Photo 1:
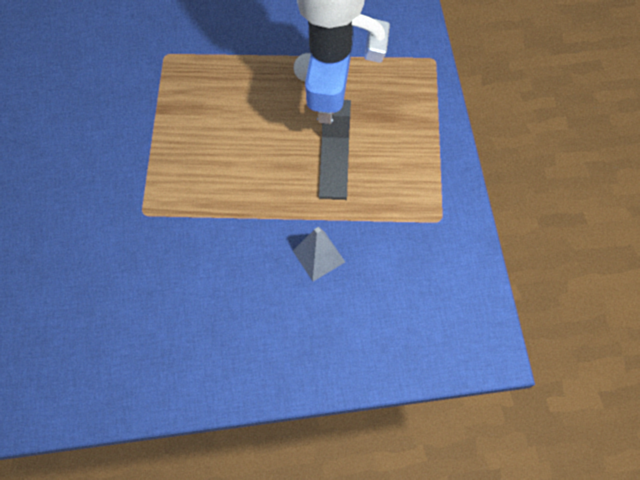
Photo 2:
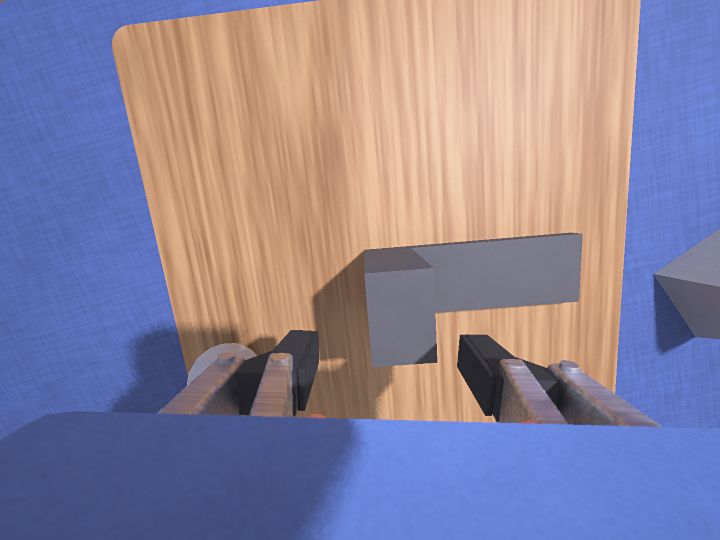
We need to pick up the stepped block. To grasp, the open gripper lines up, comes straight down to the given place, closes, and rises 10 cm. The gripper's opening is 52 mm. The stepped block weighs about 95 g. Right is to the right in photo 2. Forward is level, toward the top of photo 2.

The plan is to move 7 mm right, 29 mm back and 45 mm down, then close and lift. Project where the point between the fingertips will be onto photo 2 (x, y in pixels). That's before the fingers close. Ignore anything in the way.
(394, 361)

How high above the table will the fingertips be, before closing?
30 mm

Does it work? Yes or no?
No
